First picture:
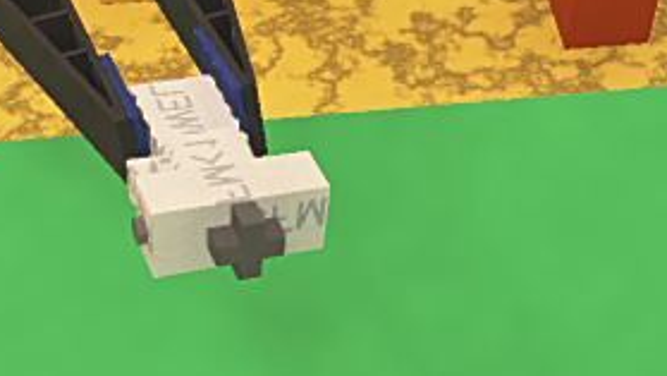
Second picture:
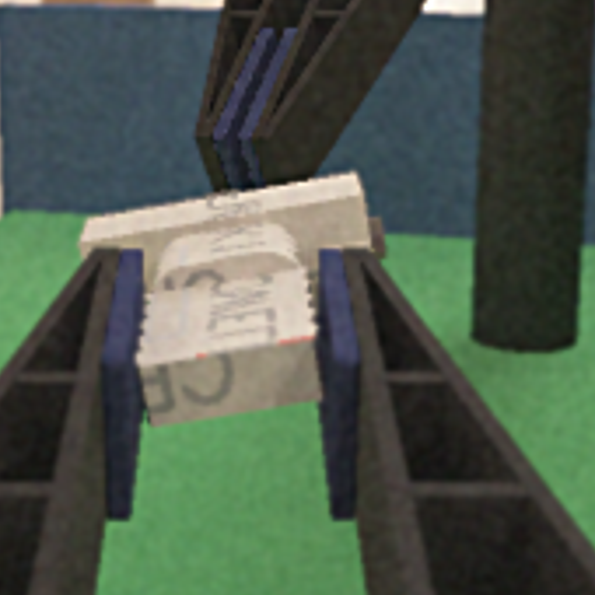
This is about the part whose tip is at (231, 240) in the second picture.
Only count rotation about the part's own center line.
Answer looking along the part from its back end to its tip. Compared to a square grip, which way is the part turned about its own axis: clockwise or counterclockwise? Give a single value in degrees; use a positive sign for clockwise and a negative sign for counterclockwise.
-10.0
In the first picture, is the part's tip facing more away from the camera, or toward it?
Toward
